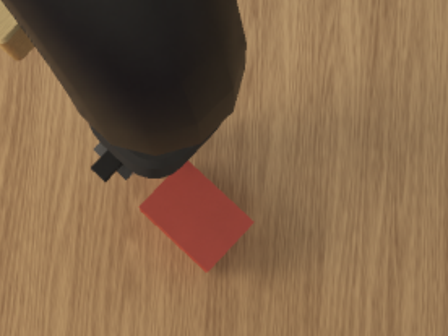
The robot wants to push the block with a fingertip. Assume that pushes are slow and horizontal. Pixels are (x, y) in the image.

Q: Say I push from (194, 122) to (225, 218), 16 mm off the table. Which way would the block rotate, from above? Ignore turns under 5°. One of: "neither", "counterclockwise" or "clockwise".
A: clockwise
